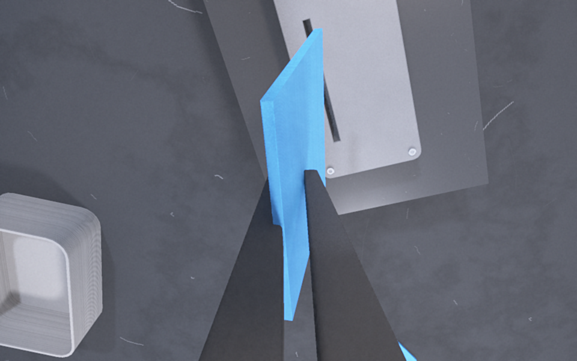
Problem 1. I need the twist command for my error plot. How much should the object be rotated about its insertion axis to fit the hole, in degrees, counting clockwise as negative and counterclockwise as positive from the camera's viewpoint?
14°

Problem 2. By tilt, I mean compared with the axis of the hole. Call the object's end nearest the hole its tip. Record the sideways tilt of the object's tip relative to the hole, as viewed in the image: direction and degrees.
Right, 7°

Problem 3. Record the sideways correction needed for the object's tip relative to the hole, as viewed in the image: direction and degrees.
Left, 7°

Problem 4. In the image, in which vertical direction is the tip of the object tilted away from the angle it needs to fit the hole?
Up

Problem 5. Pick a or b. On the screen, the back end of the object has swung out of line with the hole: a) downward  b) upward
a

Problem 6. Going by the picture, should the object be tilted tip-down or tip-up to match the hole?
tip-down
